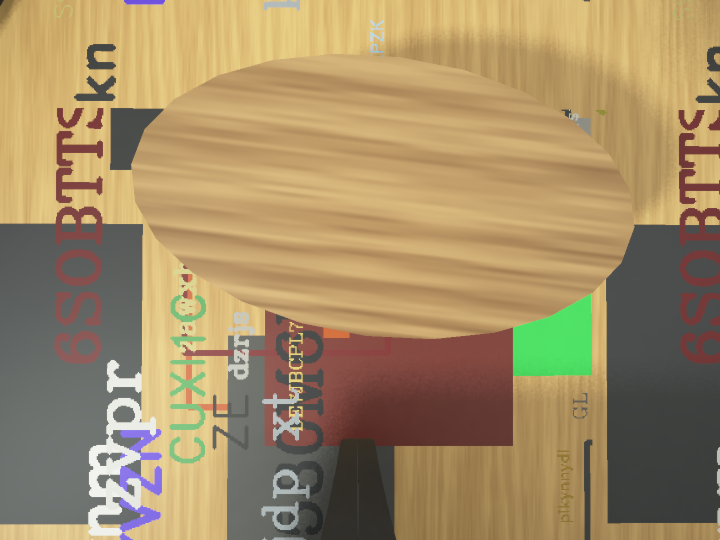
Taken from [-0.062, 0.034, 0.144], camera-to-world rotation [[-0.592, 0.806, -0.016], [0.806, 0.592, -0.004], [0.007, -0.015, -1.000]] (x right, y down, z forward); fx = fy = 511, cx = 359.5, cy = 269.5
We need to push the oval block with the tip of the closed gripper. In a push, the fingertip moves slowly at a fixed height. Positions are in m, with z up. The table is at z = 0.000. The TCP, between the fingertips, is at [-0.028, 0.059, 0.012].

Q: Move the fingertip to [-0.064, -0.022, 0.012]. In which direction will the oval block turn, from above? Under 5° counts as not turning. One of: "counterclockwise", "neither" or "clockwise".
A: clockwise
